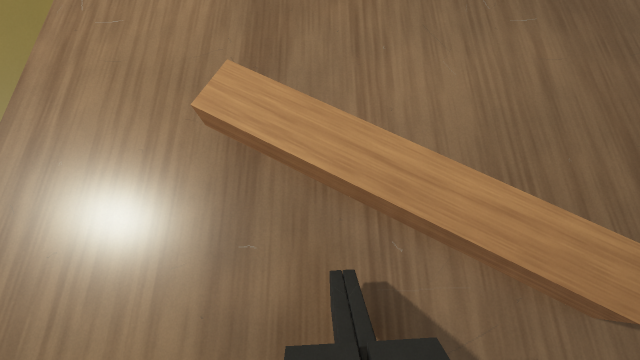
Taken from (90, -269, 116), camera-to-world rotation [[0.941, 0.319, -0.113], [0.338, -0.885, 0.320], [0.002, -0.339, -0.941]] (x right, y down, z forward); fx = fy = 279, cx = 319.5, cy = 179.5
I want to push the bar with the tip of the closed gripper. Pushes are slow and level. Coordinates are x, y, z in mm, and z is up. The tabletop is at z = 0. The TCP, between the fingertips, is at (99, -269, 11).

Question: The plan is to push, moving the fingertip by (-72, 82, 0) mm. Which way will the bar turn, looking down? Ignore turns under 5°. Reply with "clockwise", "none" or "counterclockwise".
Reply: clockwise

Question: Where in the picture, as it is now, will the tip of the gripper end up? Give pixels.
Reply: (252, 57)

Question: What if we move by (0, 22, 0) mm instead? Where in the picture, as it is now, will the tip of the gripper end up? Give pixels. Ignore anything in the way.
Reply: (361, 228)

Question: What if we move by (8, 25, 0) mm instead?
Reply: (383, 228)

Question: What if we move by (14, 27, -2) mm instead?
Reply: (398, 228)
